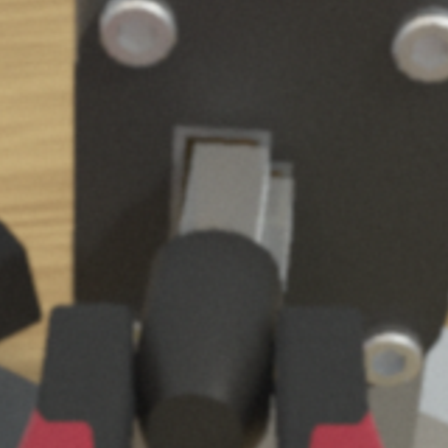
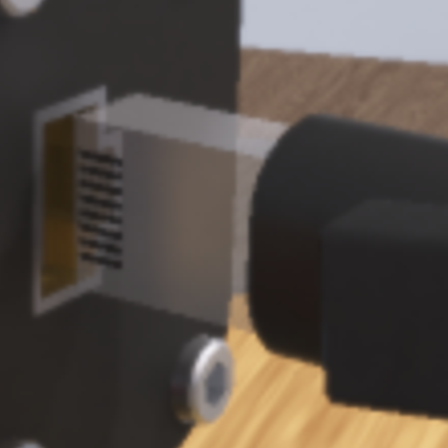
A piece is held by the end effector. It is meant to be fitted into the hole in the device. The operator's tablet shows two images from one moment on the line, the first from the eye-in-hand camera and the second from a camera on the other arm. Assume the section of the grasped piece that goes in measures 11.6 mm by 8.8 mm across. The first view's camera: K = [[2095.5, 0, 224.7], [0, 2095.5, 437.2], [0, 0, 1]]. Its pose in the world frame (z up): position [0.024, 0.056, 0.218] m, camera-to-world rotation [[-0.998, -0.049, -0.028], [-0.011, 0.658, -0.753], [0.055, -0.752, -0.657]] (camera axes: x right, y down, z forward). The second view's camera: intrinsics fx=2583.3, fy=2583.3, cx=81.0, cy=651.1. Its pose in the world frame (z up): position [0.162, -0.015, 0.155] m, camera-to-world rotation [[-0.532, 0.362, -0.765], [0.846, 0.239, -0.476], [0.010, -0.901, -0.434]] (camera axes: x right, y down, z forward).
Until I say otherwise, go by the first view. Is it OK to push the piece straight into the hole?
Not yet. Swing the piece's back end 5° to the right, pivoting on its tip. Roll it 3° clockwise, as seen from its back end. Shift the piece 0.1 cm to the left and 0.1 cm away from the viewer. Then push it straight in.
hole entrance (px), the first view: (218, 191)
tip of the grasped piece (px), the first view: (232, 196)
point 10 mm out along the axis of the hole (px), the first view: (217, 255)
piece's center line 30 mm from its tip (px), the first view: (199, 411)
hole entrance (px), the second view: (69, 201)
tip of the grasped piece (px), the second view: (102, 189)
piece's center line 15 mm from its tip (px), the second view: (293, 234)
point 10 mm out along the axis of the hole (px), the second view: (199, 225)
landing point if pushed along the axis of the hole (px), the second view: (78, 185)
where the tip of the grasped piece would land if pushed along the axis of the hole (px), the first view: (232, 185)

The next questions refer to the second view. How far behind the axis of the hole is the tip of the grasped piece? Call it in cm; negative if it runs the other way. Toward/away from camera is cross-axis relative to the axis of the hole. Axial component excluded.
0.1

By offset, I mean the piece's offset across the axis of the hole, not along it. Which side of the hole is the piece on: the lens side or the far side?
the far side

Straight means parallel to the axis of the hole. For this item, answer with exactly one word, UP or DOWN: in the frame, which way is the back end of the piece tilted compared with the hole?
DOWN

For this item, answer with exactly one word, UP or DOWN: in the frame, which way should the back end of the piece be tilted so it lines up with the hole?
UP
